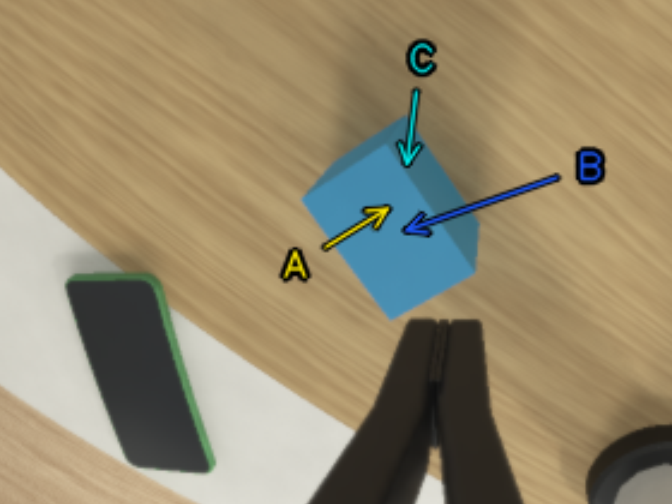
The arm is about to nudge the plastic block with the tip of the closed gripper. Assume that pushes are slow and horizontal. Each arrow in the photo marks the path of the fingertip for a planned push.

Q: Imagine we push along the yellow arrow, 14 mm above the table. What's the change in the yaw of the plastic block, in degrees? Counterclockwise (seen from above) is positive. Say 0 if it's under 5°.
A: 0
